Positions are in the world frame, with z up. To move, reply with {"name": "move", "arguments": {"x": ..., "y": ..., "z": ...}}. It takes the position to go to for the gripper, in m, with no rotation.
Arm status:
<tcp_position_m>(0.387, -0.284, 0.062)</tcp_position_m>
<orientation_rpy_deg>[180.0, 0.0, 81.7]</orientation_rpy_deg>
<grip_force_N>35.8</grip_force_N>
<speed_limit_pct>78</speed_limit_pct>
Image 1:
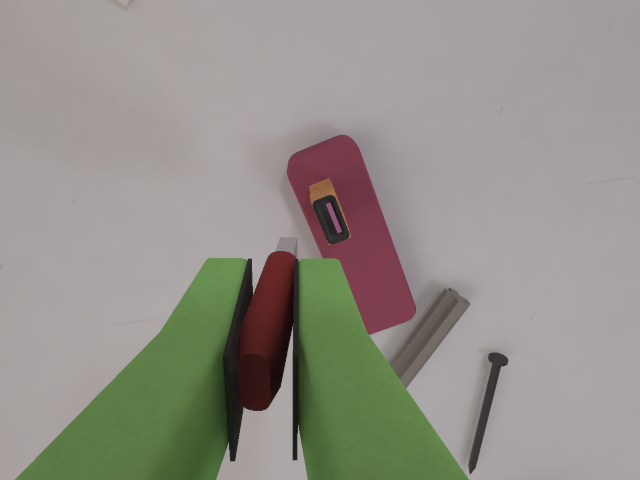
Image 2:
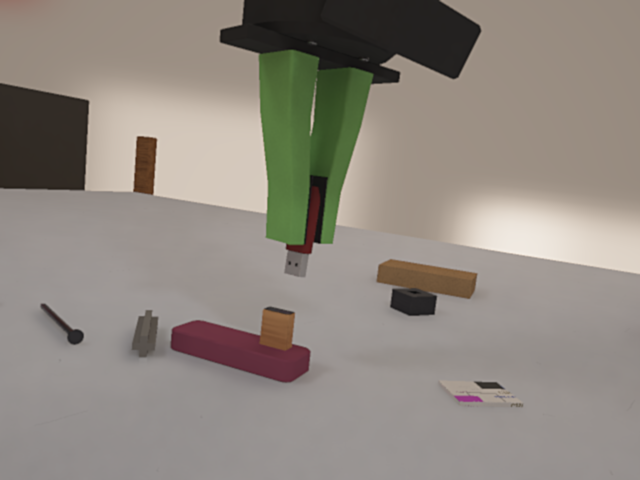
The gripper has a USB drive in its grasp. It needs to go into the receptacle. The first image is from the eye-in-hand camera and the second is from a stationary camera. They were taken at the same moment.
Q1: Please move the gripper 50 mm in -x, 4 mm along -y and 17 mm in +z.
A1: {"name": "move", "arguments": {"x": 0.337, "y": -0.288, "z": 0.079}}
